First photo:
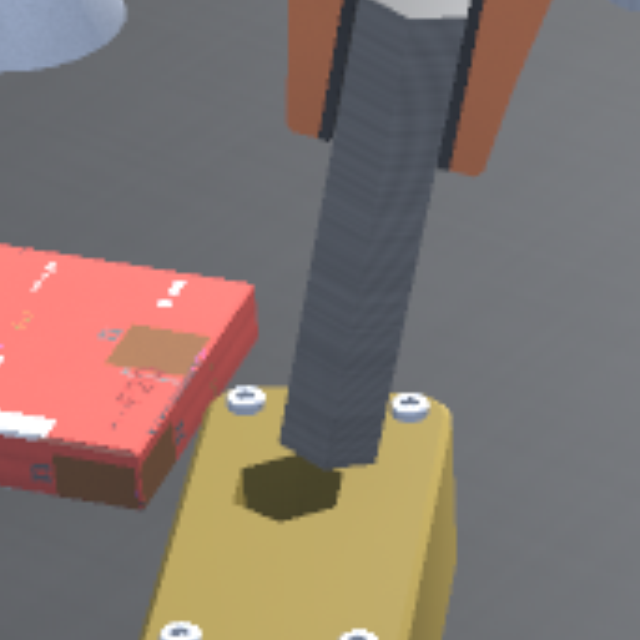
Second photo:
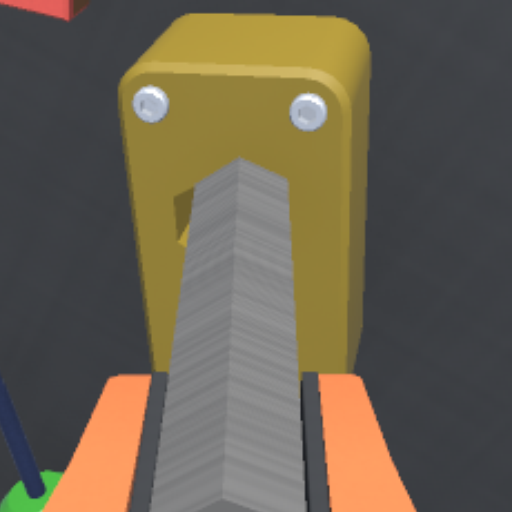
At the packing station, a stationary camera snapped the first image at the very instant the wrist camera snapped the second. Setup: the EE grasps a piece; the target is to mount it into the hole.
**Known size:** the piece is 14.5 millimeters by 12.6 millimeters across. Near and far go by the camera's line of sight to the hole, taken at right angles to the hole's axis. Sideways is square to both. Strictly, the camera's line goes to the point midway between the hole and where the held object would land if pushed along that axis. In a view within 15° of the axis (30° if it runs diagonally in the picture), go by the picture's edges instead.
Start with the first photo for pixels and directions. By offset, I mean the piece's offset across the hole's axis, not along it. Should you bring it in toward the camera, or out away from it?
In toward the camera
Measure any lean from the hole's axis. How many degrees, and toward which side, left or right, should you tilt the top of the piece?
12 degrees, left
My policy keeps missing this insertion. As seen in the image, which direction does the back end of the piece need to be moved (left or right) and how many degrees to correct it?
Left, 12 degrees
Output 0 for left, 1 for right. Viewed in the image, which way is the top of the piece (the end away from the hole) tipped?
1
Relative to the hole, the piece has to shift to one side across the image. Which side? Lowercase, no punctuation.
left
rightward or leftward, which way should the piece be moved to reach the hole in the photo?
leftward
